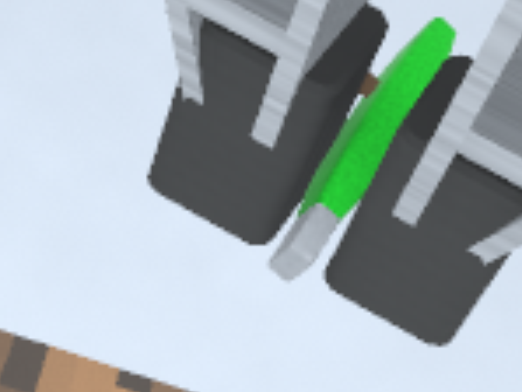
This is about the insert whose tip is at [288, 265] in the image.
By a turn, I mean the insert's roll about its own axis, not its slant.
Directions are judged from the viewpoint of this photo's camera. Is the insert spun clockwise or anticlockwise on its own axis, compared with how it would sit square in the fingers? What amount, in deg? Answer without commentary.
18° clockwise
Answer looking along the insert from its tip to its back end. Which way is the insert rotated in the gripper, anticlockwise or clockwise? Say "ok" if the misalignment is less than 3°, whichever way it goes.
clockwise
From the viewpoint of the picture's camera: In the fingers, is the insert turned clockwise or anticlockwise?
clockwise
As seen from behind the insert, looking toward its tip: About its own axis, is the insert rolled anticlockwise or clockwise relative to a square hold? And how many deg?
18° anticlockwise
